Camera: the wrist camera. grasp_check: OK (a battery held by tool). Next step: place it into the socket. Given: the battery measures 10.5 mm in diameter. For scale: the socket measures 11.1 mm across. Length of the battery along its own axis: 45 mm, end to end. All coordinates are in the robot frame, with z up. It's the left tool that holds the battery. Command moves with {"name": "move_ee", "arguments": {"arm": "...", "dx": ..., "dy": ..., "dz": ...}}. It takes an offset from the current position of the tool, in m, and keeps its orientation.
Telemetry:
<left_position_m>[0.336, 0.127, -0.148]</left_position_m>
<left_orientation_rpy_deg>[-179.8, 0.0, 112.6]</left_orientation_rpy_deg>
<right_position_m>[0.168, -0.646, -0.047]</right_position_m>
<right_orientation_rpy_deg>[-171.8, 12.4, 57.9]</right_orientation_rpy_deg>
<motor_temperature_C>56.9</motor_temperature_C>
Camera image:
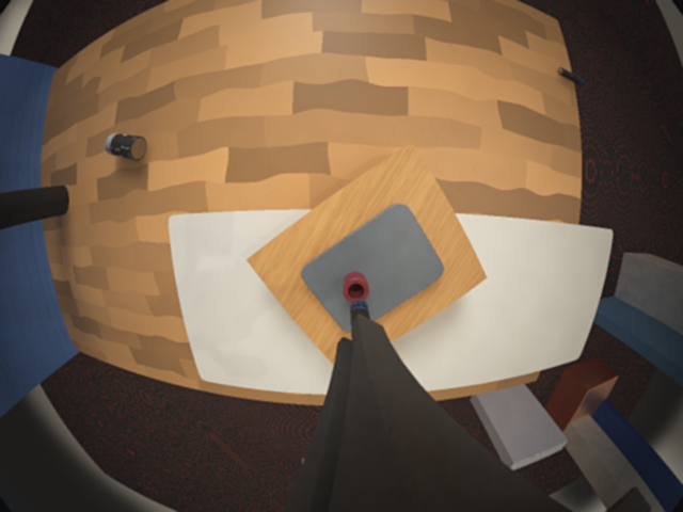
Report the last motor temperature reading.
56.9 C
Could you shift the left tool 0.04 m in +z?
{"name": "move_ee", "arguments": {"arm": "left", "dx": 0.000, "dy": 0.000, "dz": 0.040}}
